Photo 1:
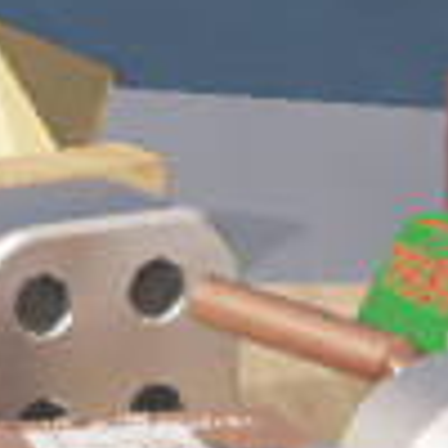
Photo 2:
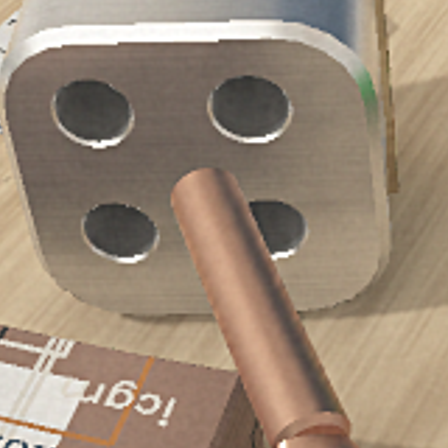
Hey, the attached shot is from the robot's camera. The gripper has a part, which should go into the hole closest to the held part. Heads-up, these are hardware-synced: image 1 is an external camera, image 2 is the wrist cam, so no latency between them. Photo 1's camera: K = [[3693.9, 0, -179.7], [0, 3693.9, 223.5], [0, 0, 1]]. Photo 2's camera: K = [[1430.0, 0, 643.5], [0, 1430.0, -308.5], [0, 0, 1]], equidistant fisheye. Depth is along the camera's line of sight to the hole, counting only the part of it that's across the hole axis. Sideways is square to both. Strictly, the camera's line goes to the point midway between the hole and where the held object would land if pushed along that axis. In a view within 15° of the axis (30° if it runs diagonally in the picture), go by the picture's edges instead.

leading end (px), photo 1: (202,297)
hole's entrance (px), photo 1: (158,289)
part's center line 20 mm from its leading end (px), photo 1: (316,336)
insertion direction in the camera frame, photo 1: [-0.42, -0.21, 0.88]
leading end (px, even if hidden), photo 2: (203,189)
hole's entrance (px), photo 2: (249,109)
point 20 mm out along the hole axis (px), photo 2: (240,225)
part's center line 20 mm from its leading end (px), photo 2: (262,330)
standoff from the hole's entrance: 18.2 mm
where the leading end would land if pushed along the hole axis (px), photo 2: (215,86)
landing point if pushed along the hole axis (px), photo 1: (136,268)
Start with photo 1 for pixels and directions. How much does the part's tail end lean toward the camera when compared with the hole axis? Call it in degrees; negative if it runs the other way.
-19
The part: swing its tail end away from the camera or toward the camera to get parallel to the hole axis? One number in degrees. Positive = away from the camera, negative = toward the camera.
-19
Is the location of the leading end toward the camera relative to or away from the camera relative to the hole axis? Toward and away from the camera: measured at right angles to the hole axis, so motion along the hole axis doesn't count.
toward
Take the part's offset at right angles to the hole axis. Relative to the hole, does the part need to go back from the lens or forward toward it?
Back from the lens, 4.8 mm.
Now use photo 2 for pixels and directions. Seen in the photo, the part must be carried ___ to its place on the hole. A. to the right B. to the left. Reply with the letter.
A
